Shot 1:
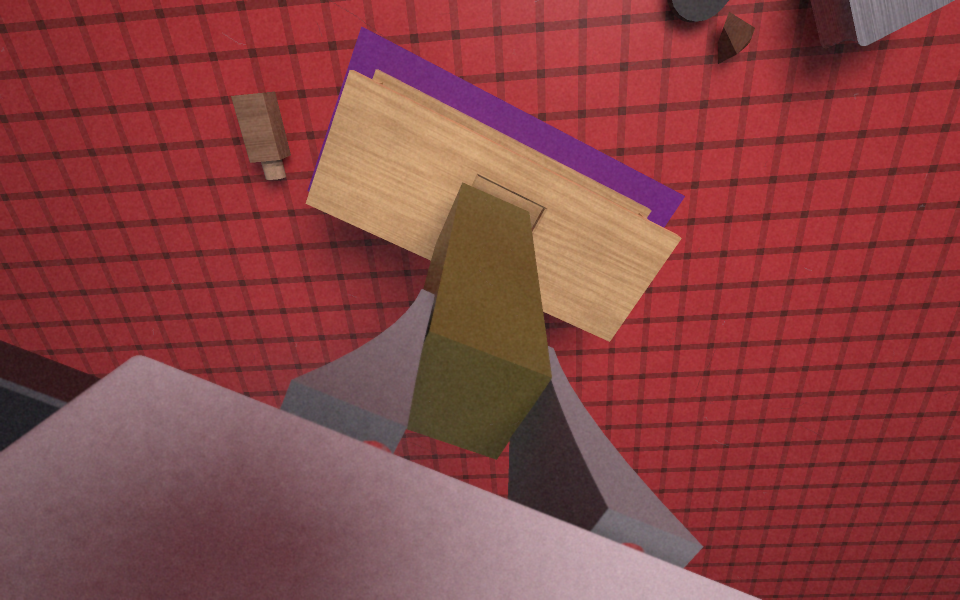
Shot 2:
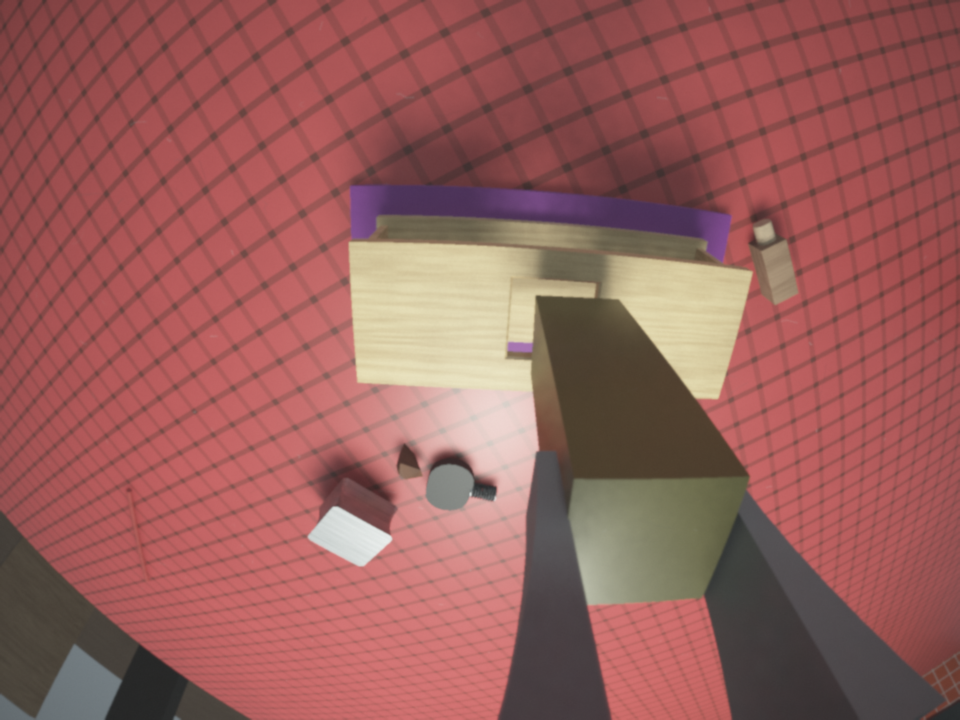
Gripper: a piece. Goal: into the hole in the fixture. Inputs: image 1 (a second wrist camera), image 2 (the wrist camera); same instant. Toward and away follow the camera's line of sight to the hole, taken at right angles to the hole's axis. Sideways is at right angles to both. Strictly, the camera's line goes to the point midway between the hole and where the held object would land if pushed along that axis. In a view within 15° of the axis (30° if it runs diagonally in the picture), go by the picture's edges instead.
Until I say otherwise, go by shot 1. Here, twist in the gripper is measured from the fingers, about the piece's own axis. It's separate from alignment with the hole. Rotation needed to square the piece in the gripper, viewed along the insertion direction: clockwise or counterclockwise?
Clockwise
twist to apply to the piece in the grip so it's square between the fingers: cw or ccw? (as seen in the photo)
cw
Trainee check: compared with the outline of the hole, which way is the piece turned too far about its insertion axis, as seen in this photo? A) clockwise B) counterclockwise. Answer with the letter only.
B
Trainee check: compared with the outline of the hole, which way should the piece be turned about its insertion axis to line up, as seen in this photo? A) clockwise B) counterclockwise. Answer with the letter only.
A
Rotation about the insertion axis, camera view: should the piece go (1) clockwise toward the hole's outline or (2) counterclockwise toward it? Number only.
1
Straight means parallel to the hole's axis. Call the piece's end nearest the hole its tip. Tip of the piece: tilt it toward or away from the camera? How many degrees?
Away, 5°
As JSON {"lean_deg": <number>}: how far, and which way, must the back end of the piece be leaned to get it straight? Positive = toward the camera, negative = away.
{"lean_deg": 5}
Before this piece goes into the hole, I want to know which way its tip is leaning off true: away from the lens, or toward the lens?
Toward the lens
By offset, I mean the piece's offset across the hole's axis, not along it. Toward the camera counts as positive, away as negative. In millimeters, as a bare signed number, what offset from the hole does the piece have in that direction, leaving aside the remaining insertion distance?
2
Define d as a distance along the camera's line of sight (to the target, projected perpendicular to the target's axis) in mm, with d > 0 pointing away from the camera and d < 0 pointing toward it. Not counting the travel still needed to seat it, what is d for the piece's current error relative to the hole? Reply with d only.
-2
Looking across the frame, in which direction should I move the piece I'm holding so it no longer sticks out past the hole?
To the right.
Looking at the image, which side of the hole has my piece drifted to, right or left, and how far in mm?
Left, 6 mm
